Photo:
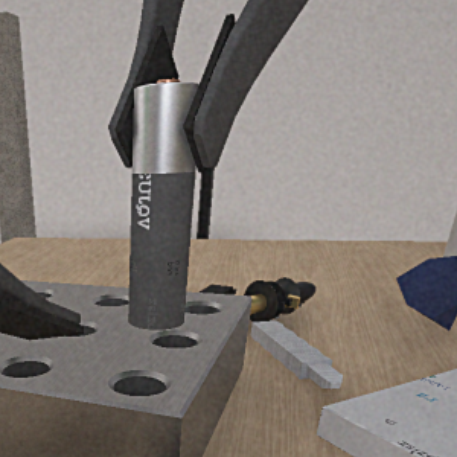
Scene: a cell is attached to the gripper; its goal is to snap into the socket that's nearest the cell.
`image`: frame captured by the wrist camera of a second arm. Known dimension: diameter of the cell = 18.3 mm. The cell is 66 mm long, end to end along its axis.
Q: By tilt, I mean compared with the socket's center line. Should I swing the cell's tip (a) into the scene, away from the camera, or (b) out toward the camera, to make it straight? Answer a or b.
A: a
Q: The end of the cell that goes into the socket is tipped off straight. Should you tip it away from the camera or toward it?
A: away
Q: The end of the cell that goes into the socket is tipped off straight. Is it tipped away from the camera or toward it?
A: toward
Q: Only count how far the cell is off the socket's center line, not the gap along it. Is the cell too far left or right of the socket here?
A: right
